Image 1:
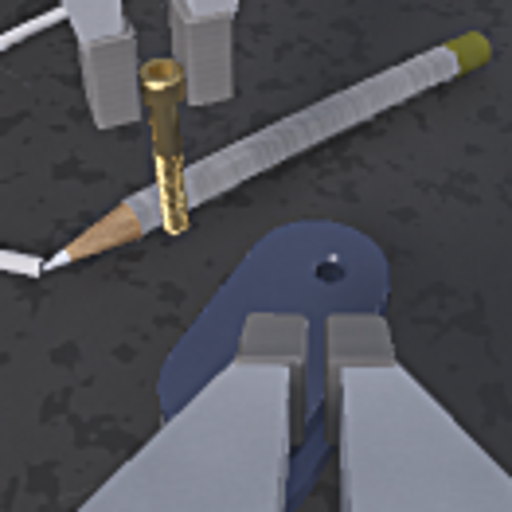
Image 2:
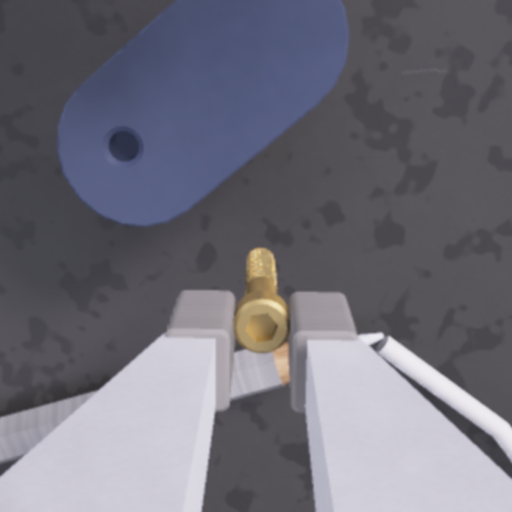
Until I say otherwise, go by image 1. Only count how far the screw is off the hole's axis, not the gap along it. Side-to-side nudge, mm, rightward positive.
29 mm

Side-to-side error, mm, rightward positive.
-29 mm

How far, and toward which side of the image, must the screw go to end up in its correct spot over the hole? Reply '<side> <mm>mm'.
right 29mm

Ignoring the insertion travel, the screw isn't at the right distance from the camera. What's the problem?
It's too far from the camera.

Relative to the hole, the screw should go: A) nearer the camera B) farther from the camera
A
